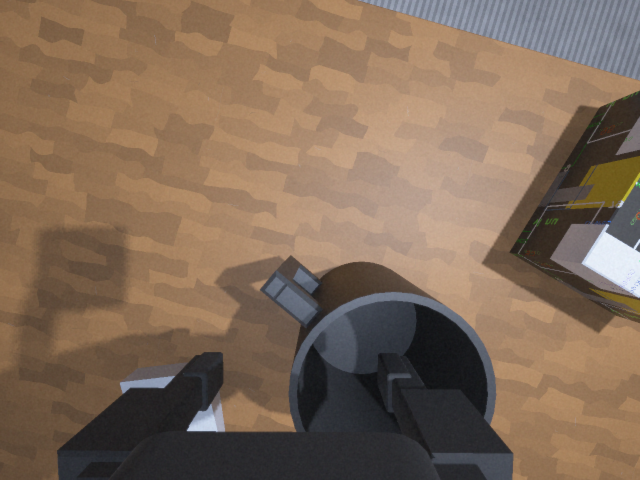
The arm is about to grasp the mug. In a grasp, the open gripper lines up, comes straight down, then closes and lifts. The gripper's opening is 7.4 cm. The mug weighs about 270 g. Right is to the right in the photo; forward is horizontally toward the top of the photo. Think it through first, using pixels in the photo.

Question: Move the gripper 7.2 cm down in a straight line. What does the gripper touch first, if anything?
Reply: Path of the gripper's tip: (300, 368) to (307, 320)
Height above the table: 8.1 cm to 0.9 cm
After 4.5 cm, the body of the gripper hits the mug at (296, 393).
Answer: The mug
